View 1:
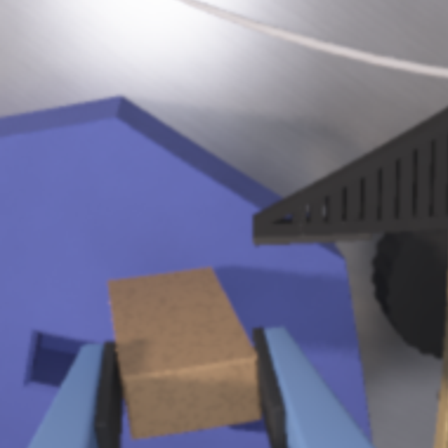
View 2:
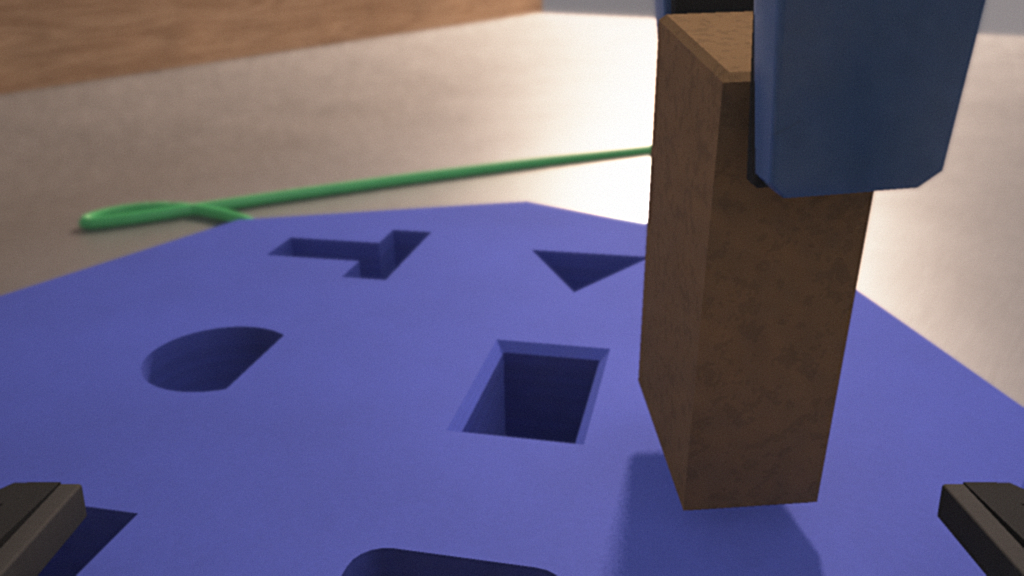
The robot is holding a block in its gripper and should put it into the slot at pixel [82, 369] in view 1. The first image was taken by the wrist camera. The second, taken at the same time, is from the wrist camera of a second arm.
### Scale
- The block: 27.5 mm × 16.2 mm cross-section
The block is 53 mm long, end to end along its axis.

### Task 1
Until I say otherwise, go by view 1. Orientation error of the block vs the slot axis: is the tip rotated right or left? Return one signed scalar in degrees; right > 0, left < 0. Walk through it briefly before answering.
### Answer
Tip at (162, 299)
50 mm back along its center line: (192, 394)
If it were straight, that would be at (165, 395)
The difference has a component of 26.5 px right
At about 4.88 px/mm, that's 26.5 / 4.88 = 5.4 mm
Its tail end leans asin(5.4 / 50) = 6° that way, so its tip points left
So: -6
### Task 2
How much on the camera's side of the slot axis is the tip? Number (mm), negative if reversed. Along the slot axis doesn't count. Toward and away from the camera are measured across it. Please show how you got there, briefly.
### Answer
View 1: tip at (162, 299), slot at (82, 369)
View 2: tip at (718, 439), slot at (535, 386)
Let g be the gap along the axis, d the offset away from view 1's camera, and s the offset to the right in view 1
s ≈ 20.0 mm
In view 1 it looks -22.3 mm out along the axis: 0.5 g + 0.86 d - 0.08 s = -22.3
In view 2 it looks -7.2 mm out along the axis: 0.88 g + 0.05 d - 0.47 s = -7.2
Solving: g = 4.0 mm, d = -26.4 mm
So: 26.4
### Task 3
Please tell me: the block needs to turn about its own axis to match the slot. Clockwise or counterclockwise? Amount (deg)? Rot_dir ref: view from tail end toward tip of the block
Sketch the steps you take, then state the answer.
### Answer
Across its tip, its midline runs from (113, 306) to (210, 293)
Matched to the slot, that would run from (113, 293) to (209, 305)
So it's rolled about 17° counterclockwise
So: clockwise, 17°
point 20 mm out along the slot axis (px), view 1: (76, 406)
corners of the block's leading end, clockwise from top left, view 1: (109, 281), (208, 268), (212, 317), (116, 330)
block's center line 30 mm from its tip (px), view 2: (741, 234)
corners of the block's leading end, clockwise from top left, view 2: (643, 387), (743, 381), (808, 502), (687, 510)
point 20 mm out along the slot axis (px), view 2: (534, 268)
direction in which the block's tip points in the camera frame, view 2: [0.02, 0.88, 0.47]
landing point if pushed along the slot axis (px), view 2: (716, 464)
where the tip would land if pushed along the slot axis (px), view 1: (161, 294)
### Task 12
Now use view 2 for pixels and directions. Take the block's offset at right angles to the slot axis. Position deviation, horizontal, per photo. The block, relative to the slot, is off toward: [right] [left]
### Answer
Right
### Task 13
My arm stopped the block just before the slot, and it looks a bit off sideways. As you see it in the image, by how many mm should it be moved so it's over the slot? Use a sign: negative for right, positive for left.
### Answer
+26.5 mm
